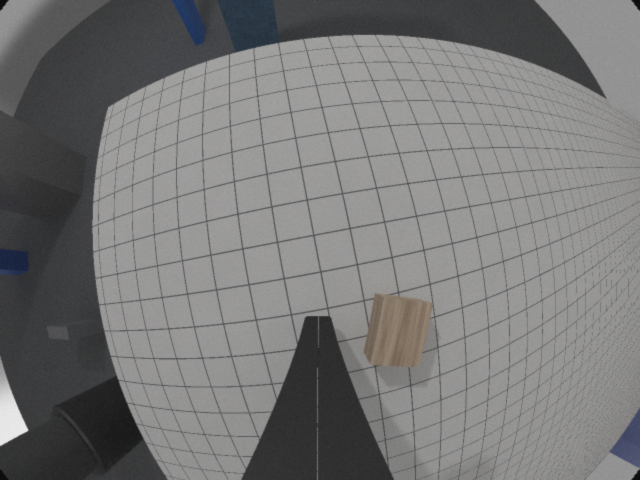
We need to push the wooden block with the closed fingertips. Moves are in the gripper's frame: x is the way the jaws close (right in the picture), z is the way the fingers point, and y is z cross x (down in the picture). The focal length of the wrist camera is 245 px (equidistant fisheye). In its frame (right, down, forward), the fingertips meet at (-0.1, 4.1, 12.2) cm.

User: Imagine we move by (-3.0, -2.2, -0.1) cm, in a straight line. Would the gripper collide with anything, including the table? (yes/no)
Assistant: no
